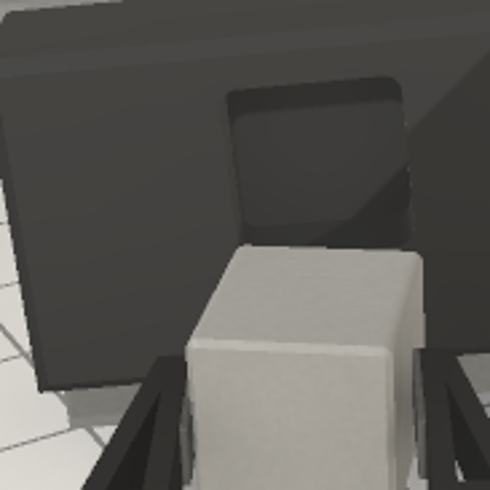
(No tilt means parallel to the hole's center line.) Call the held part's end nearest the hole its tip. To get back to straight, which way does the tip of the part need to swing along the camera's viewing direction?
Away from the camera
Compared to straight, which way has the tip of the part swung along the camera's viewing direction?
Toward the camera
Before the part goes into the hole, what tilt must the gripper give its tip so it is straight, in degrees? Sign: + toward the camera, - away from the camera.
-2°
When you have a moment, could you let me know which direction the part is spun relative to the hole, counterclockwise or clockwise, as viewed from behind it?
Clockwise
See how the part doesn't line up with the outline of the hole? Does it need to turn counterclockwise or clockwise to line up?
counterclockwise
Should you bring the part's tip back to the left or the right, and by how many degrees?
The left, 10°
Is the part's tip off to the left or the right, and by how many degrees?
The right, 10°
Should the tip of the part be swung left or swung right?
It should be swung left.
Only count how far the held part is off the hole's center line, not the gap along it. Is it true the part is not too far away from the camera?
No
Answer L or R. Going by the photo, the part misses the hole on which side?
R
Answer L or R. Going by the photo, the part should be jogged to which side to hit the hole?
L
